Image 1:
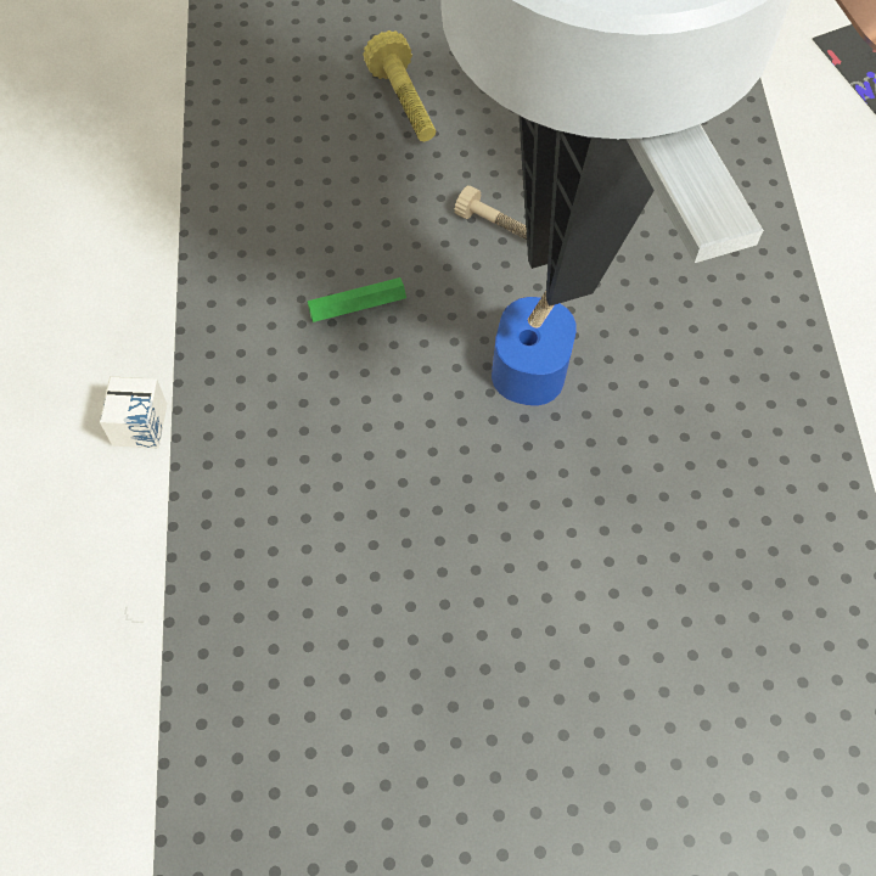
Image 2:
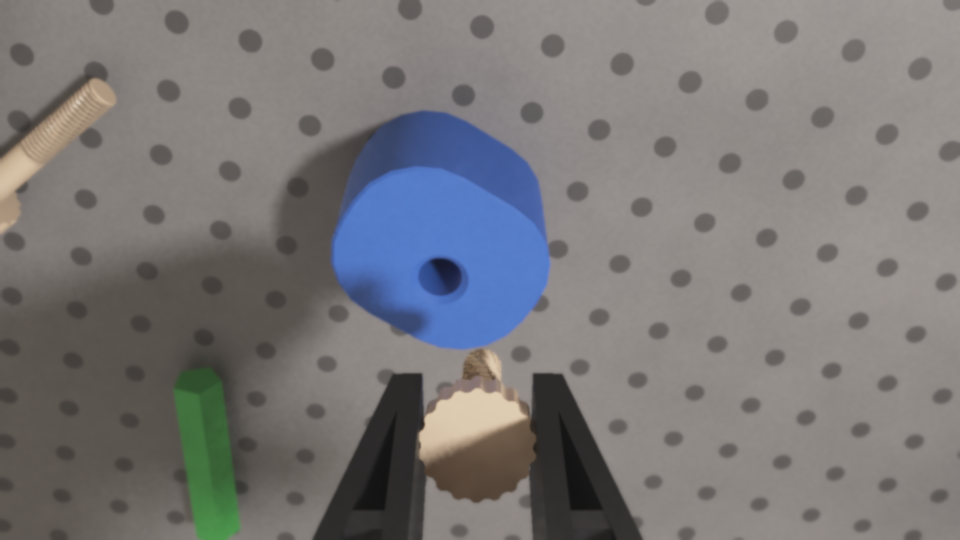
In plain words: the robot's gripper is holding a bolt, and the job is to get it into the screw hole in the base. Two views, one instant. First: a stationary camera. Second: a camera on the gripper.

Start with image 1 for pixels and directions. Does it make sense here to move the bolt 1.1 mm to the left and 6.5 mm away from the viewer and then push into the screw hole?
Not yet. Swing the bolt's back end 17° to the left and 11° toward the viewer, pivoting on its tip. Then make that move, and guide it straight in.
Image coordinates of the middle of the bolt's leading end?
(534, 322)
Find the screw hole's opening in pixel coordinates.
(528, 336)
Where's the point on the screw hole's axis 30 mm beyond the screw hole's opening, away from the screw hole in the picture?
(536, 285)
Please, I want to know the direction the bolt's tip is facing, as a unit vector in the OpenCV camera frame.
[-0.34, 0.54, 0.77]
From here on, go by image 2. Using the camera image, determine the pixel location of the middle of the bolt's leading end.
(482, 366)
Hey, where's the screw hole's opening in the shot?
(439, 280)
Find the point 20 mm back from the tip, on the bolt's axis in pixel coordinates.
(479, 410)
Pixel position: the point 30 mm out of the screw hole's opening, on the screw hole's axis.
(431, 404)
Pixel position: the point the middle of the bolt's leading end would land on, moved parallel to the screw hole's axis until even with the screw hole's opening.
(481, 293)
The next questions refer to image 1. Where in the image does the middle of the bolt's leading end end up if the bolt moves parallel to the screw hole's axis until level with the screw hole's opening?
(529, 352)
